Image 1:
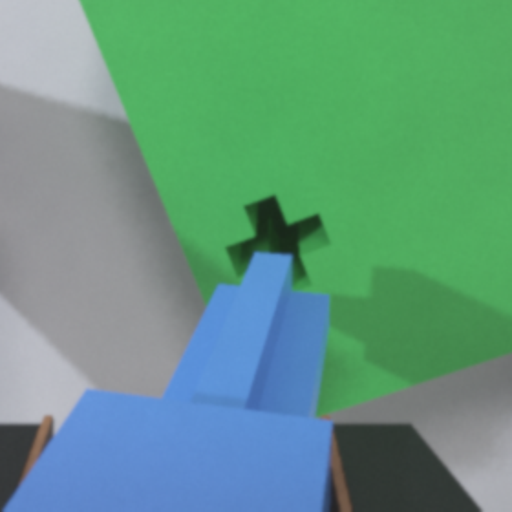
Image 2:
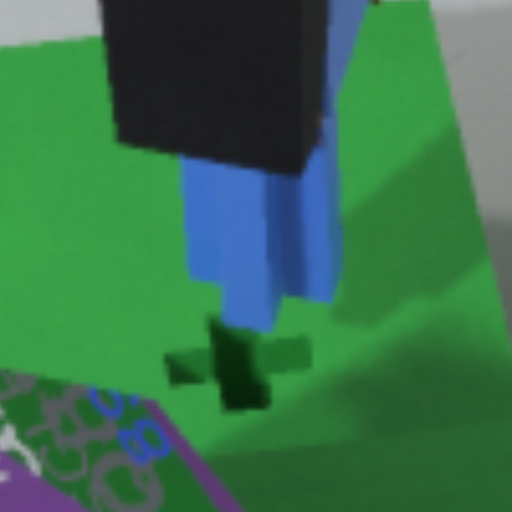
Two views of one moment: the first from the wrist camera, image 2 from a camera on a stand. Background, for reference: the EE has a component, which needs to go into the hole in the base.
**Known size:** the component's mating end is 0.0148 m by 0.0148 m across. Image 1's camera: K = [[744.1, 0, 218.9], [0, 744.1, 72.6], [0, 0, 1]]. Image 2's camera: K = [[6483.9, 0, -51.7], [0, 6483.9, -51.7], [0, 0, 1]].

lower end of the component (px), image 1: (273, 304)
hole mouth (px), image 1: (277, 245)
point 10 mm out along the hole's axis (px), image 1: (278, 271)
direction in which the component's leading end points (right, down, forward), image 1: [0.22, -0.16, 0.96]
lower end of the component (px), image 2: (266, 276)
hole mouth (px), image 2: (239, 360)
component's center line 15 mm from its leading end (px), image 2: (260, 179)
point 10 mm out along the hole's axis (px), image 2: (234, 287)
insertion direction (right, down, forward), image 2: [0.08, 0.78, 0.62]
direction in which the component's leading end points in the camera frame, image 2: [0.07, 0.67, 0.73]
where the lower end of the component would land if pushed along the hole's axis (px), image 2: (272, 369)
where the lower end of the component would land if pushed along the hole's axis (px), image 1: (273, 269)
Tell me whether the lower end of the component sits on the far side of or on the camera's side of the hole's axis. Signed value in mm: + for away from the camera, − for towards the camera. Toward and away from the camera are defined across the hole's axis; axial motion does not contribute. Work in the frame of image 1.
3.6
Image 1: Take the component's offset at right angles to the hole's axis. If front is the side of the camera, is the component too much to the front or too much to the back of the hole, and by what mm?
Too much to the back, 3.6 mm.
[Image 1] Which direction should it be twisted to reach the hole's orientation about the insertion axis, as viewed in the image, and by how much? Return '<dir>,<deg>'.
counterclockwise,22
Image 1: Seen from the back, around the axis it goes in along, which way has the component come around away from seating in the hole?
Clockwise
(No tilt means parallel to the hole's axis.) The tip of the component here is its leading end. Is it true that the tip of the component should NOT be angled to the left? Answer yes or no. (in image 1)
no
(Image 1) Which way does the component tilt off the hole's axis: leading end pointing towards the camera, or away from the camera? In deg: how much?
towards, 3°
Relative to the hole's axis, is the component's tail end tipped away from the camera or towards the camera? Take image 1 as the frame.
away
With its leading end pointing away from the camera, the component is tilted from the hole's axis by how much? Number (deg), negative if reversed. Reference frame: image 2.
9
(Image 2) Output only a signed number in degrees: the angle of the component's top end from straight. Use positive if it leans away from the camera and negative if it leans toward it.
-9
